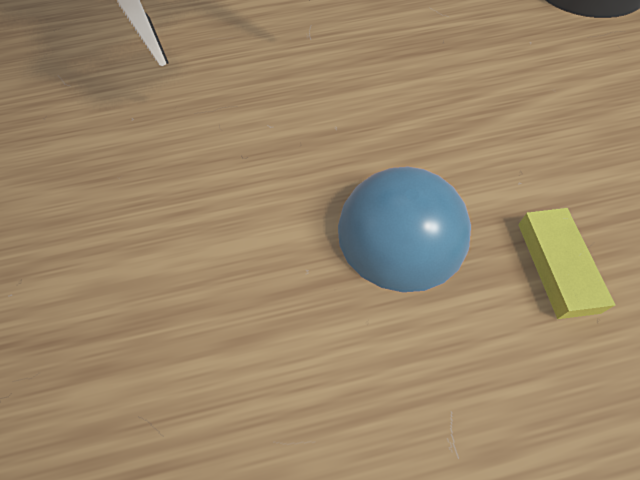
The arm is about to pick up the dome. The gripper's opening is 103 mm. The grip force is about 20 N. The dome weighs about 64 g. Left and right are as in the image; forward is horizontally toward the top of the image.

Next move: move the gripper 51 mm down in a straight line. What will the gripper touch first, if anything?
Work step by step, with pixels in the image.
Path of the gripper's tip: (240, 28) to (254, 91)
Height above the table: 45 mm to -6 mm
After 46 mm, a finger hits the table at (187, 115).
Answer: The table
